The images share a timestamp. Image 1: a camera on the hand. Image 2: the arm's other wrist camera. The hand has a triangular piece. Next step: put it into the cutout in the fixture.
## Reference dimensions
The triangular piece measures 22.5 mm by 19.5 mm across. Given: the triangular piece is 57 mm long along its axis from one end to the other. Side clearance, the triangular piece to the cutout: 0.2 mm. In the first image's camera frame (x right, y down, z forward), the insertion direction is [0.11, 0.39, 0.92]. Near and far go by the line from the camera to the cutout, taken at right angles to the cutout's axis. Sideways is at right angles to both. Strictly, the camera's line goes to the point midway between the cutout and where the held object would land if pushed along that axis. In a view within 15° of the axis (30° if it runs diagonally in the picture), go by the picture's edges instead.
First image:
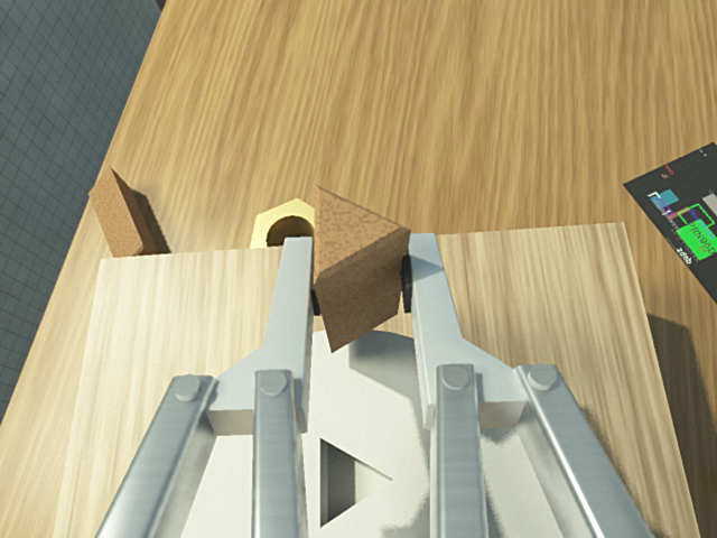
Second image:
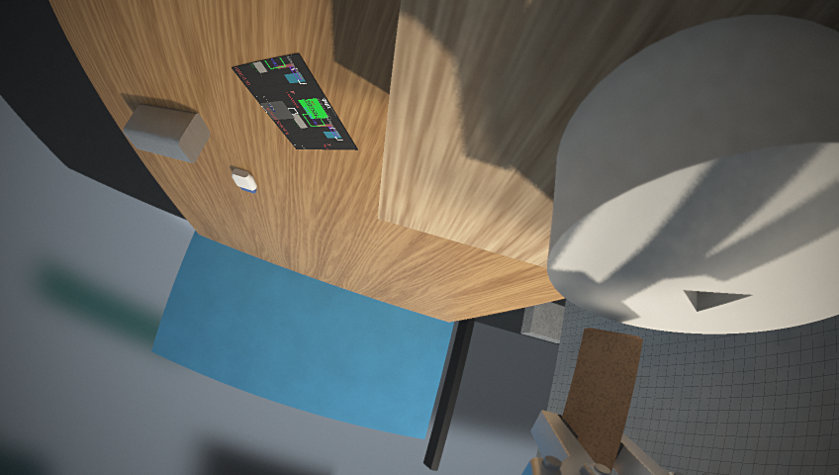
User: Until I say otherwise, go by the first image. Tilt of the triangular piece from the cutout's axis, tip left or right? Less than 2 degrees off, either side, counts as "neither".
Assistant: Left
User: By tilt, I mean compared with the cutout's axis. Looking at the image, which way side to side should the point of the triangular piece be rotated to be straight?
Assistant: Right
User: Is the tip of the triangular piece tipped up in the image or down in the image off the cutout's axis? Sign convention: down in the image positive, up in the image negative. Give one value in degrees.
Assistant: 0
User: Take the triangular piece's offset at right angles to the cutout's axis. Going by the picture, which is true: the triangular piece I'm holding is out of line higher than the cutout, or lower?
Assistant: higher
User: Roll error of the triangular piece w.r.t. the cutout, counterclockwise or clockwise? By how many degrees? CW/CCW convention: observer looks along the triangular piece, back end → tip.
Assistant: 0 degrees
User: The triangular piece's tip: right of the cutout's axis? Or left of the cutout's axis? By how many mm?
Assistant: 3.0 mm right
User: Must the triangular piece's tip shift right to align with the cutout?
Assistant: No
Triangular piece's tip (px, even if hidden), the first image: (353, 316)
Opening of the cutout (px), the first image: (344, 480)
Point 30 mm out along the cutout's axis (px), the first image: (326, 476)
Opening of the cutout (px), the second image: (711, 299)
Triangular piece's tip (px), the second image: (611, 335)
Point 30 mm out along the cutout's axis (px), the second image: (704, 406)
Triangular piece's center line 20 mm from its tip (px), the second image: (600, 387)
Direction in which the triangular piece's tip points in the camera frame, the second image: [0.33, -0.87, 0.37]
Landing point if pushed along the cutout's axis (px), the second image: (613, 322)
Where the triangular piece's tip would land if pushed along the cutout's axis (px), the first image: (355, 321)
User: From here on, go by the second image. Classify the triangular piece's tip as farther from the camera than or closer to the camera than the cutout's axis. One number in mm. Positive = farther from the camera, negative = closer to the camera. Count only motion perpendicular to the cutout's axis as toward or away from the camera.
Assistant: 29.6
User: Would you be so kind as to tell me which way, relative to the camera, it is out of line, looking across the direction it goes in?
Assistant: Away from the camera
